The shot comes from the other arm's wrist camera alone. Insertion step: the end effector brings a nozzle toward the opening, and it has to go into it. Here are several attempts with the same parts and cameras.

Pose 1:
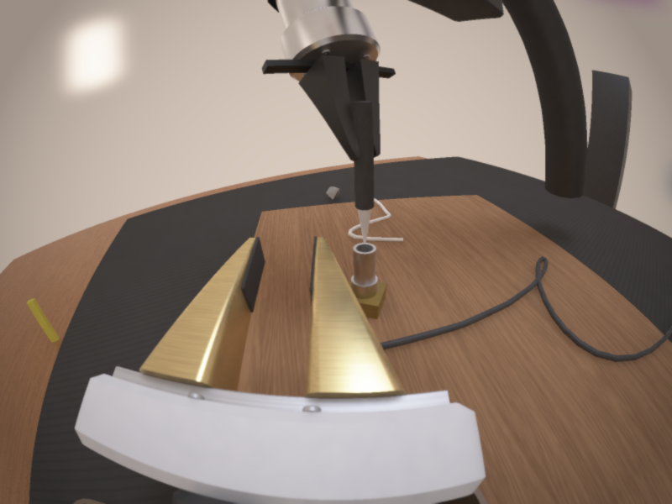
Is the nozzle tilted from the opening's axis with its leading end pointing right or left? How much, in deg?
0°
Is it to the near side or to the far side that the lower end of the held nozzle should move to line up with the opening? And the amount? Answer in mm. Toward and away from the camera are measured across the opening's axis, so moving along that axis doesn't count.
0 mm
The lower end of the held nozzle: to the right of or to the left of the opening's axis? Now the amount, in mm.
0 mm
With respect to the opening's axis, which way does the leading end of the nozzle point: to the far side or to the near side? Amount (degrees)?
0°

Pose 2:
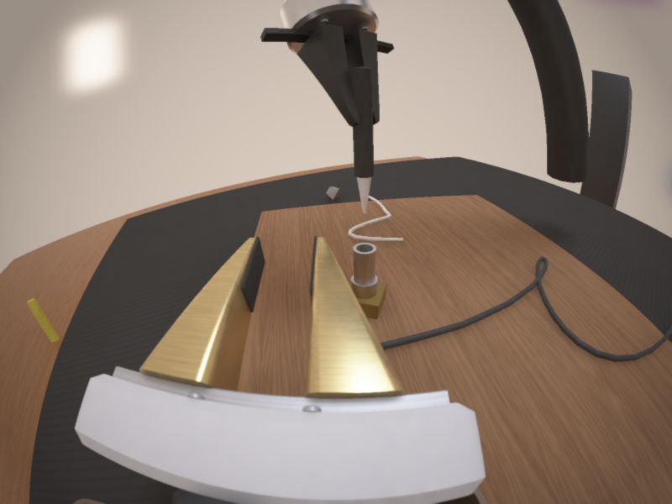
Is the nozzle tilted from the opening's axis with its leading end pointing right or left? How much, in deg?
0°
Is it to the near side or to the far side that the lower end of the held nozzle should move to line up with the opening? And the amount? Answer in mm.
near side, 1 mm
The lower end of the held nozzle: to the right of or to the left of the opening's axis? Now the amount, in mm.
0 mm
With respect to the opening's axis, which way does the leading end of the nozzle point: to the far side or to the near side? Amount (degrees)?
0°

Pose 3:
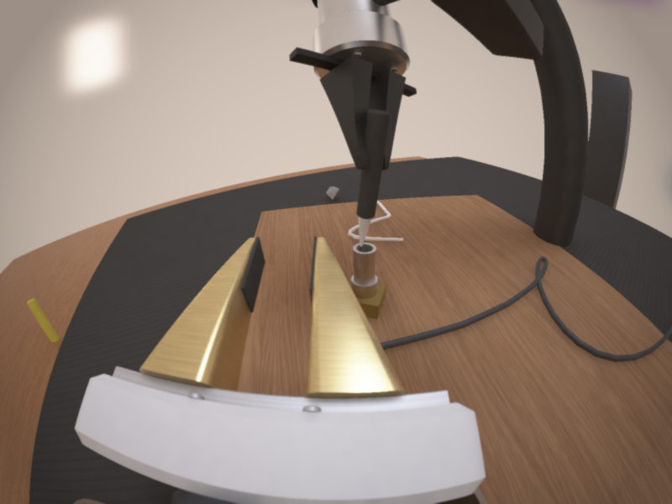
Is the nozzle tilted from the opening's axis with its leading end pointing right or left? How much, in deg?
left, 7°
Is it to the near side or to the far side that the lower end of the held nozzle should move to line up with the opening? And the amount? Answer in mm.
near side, 3 mm
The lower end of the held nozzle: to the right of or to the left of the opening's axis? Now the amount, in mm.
left, 3 mm
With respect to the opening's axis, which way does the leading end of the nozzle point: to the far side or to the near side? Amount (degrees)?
far side, 8°

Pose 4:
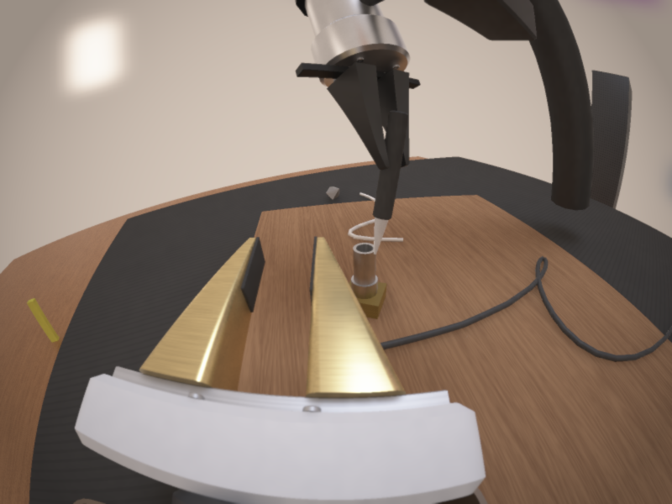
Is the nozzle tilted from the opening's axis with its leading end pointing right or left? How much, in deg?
left, 9°
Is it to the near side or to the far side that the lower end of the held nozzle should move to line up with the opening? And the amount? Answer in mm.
far side, 9 mm
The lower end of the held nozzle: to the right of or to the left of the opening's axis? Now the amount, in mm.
right, 8 mm
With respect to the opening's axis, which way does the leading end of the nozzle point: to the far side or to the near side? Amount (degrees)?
near side, 9°

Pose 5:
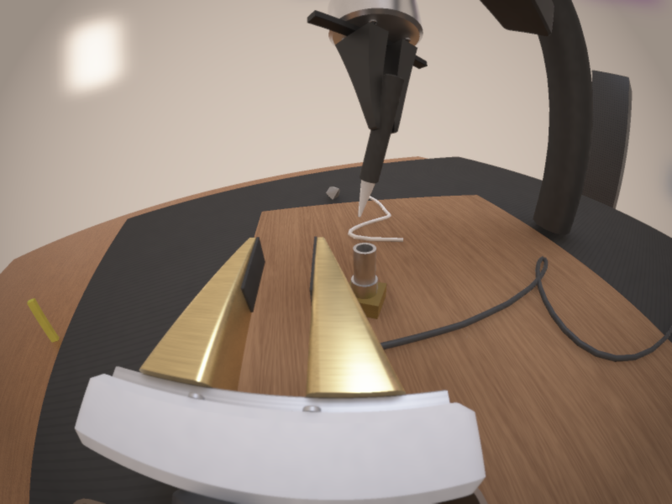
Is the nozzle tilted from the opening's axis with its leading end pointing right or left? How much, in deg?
left, 14°
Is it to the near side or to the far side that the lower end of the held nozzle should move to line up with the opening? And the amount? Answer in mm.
near side, 1 mm
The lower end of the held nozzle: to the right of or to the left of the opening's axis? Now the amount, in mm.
left, 4 mm

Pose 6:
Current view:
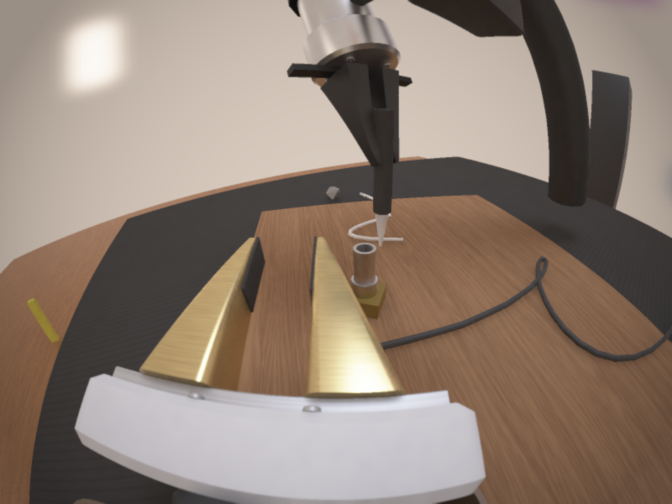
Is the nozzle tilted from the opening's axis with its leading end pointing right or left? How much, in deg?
left, 1°
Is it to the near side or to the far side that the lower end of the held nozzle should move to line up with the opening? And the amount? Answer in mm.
near side, 4 mm
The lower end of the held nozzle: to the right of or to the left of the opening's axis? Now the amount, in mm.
right, 12 mm
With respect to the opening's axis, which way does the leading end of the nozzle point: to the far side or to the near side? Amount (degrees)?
near side, 1°
